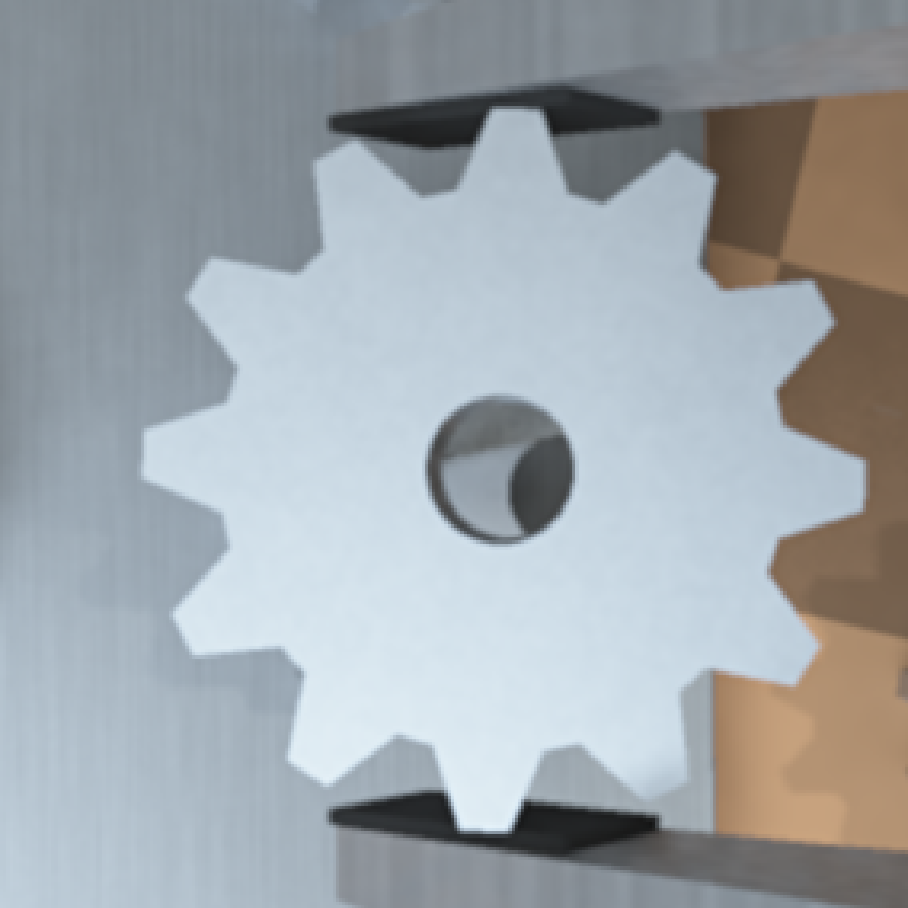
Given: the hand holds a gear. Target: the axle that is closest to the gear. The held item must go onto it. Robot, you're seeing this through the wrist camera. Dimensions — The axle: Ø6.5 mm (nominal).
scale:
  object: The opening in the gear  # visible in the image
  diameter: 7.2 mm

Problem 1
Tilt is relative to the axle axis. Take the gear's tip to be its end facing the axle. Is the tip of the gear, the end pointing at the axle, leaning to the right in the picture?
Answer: Yes
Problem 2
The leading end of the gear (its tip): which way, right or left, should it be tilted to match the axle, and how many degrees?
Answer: Left, 12°
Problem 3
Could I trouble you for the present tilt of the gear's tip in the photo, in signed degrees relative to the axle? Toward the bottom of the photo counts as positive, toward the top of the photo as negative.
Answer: -2°
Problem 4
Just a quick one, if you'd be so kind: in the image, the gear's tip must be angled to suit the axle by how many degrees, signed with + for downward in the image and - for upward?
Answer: +2°
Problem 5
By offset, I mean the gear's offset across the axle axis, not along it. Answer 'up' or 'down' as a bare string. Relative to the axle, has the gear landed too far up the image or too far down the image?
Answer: up
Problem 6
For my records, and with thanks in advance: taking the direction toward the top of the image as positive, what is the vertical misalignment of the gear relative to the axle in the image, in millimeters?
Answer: +1.1 mm
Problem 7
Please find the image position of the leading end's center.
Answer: [509, 470]
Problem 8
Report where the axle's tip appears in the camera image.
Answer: [564, 492]
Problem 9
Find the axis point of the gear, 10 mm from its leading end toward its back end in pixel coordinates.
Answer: [502, 470]
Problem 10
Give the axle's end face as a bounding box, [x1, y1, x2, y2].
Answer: [508, 435, 620, 549]
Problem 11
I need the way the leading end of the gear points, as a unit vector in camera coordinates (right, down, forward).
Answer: [0.06, 0.00, 1.00]
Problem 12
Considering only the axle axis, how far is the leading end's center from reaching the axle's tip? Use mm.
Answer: Hard to tell when looking along the axis: probably 0 to 9 mm. A look from the side would help.
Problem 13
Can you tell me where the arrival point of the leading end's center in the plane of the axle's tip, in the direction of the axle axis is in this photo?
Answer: [495, 472]
